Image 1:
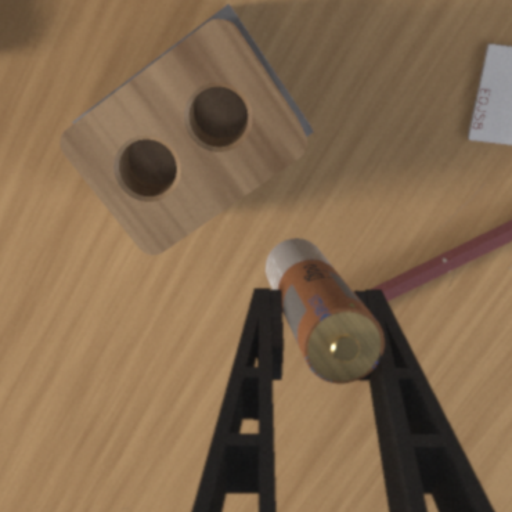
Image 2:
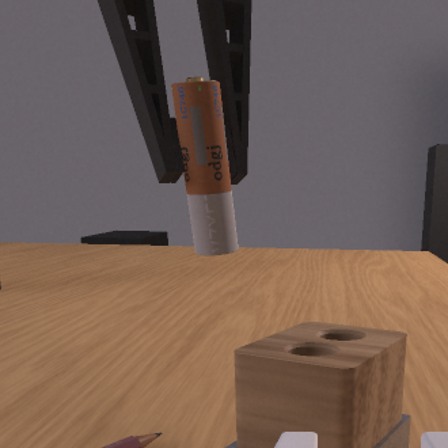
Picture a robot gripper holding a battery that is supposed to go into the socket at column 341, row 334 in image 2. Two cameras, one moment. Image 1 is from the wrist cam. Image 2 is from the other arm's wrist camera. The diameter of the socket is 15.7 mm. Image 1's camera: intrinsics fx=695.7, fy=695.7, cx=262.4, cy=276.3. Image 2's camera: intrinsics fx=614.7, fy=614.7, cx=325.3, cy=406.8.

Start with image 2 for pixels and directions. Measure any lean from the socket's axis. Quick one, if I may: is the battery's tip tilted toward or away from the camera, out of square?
Away
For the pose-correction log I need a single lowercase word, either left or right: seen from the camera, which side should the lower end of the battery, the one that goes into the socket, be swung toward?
left
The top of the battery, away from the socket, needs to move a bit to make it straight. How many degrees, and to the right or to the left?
4.6° to the right
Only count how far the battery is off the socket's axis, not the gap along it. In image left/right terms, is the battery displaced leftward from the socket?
Yes
